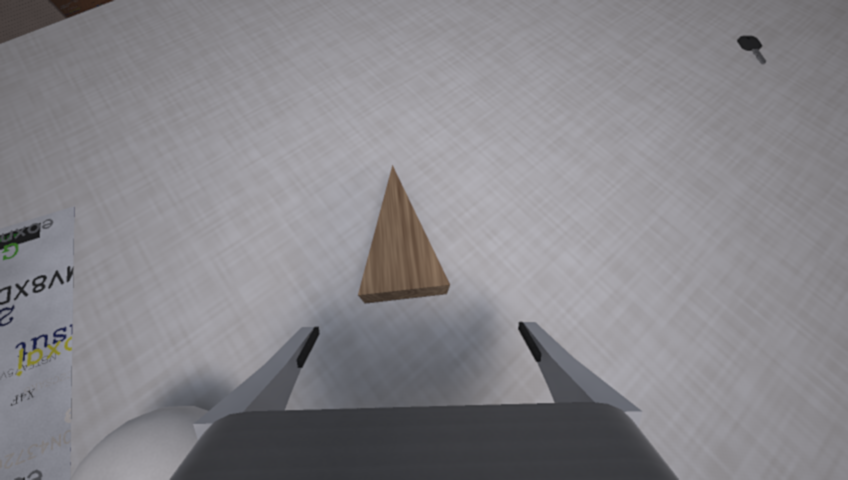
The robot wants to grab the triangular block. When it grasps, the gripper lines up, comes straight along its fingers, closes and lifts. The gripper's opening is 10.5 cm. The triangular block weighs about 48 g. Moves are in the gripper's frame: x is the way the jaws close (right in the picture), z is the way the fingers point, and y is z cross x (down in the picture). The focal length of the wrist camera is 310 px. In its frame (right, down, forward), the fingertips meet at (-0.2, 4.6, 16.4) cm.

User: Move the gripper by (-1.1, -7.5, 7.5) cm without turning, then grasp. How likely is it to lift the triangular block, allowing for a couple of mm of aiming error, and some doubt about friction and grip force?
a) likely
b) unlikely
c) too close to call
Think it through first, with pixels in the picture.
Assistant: Open fingertips: (323, 172) and (476, 171)
Their height above the table: 4.5 cm
Way in: clear.
Between the pads: nothing. They close 2.0 cm short of it.
Answer: b

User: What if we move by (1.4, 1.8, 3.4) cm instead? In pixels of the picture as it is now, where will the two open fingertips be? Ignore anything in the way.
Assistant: (359, 322) and (520, 319)

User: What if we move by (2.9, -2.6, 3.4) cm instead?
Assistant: (379, 259) and (550, 256)
